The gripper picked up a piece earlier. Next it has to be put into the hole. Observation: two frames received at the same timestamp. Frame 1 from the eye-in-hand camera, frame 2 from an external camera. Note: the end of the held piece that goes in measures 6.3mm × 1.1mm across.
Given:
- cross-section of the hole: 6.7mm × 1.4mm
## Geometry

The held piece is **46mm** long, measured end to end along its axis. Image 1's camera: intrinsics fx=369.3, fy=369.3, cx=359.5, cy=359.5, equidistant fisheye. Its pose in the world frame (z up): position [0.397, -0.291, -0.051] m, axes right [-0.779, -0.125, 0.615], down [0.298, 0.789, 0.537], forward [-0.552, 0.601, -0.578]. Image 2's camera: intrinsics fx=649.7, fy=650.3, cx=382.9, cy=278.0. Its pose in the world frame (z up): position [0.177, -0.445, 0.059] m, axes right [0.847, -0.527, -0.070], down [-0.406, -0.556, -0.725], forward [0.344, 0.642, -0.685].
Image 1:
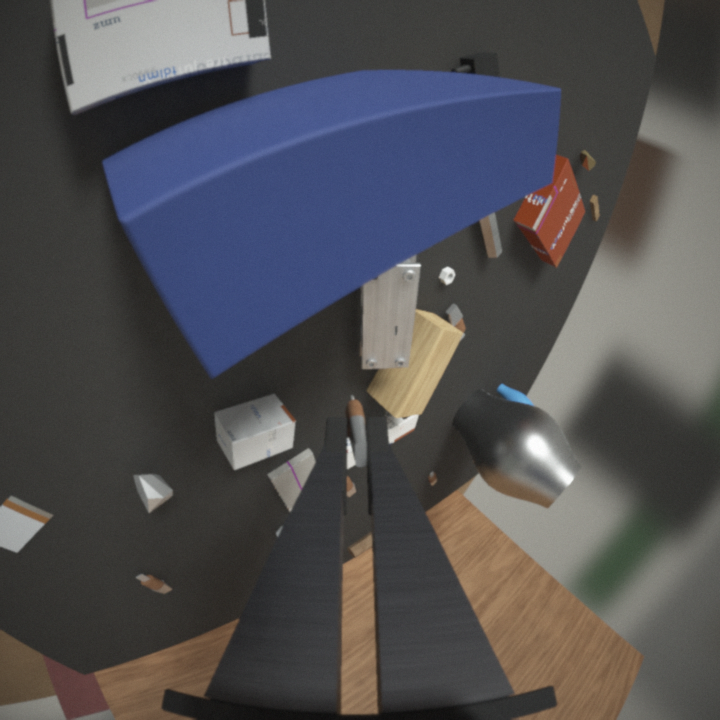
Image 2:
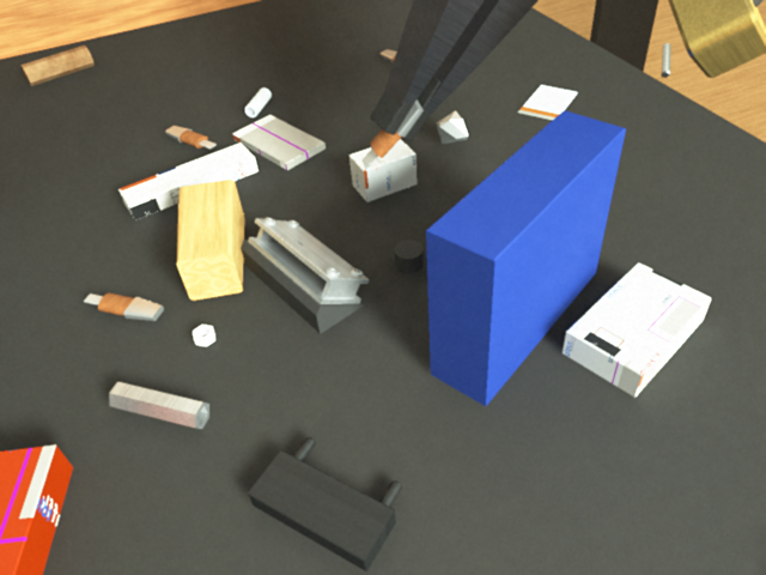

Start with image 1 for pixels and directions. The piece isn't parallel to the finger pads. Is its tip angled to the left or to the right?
Left

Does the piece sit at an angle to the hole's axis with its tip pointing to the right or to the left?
Left

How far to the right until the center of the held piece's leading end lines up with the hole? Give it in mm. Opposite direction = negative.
25.6

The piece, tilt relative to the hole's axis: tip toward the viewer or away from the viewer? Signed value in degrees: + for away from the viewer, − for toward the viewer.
26

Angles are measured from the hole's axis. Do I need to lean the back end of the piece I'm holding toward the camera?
No.
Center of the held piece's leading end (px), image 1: (352, 401)
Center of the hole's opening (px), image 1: (396, 330)
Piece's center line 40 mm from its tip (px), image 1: (359, 446)
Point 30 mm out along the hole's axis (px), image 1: (404, 369)
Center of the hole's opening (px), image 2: (298, 242)
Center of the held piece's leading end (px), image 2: (364, 164)
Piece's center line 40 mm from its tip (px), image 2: (410, 112)
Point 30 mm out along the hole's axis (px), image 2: (318, 191)
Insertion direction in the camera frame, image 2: [-0.38, 0.87, 0.31]
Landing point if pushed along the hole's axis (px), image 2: (332, 244)
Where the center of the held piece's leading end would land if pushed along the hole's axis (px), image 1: (348, 333)

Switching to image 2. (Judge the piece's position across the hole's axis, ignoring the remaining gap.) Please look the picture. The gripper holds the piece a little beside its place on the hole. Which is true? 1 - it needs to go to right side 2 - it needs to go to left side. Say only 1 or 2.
2

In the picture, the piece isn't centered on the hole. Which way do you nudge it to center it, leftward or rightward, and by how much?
Leftward, 17.6 mm
